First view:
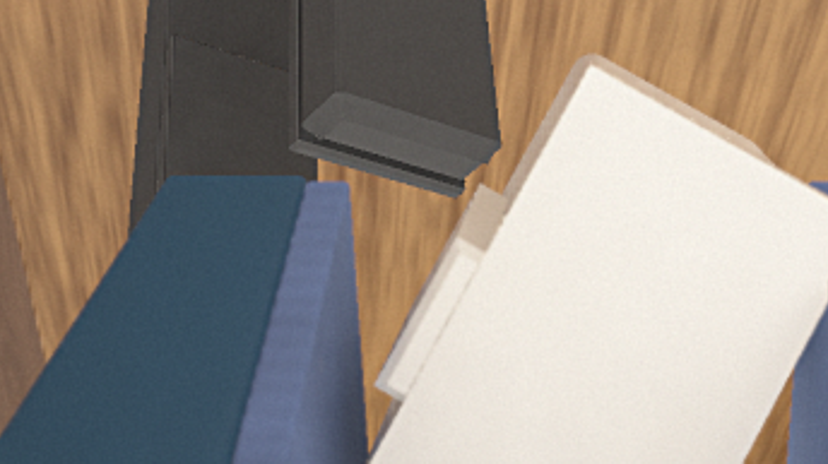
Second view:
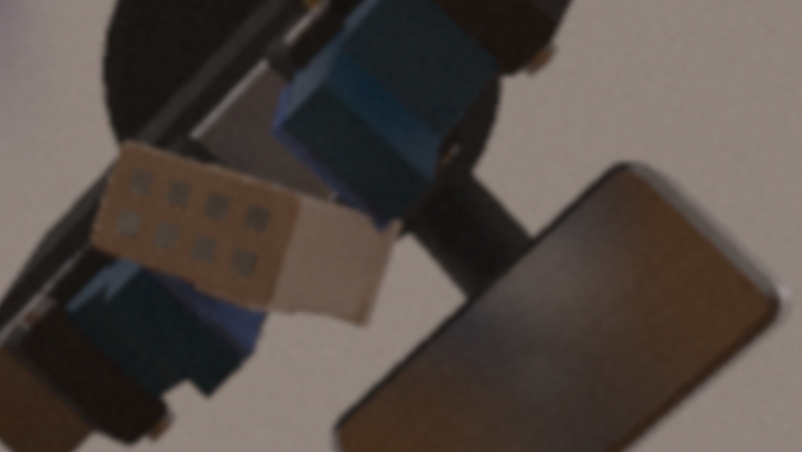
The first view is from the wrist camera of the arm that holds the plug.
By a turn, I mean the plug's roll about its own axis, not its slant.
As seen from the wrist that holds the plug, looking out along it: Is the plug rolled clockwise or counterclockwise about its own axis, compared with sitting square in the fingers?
clockwise
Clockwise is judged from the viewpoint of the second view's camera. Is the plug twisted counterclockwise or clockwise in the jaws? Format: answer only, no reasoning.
counterclockwise
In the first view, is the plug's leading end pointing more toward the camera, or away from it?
away
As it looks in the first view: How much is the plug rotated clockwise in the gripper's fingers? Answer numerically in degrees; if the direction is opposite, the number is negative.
29
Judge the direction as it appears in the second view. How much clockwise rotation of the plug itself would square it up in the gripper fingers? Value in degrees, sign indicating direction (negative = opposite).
29
